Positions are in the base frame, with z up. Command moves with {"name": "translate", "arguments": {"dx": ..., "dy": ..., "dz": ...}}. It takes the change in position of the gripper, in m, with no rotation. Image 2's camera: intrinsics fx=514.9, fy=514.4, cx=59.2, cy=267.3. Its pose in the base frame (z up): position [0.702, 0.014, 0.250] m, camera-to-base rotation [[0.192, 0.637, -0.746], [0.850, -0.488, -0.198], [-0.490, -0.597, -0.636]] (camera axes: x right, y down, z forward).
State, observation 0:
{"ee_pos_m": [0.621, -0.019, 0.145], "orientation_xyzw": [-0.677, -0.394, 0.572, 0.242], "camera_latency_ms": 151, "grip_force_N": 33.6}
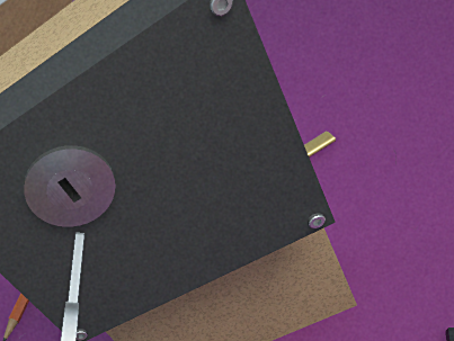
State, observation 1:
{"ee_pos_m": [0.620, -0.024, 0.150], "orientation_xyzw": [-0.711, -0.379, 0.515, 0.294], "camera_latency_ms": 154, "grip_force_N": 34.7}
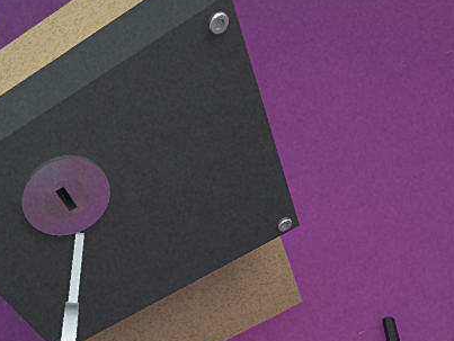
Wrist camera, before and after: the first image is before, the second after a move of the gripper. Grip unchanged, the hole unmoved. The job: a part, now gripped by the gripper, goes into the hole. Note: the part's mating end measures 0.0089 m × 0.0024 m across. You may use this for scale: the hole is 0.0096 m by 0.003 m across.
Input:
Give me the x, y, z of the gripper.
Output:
[0.620, -0.024, 0.150]
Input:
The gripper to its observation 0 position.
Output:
{"name": "translate", "arguments": {"dx": 0.001, "dy": 0.005, "dz": -0.005}}
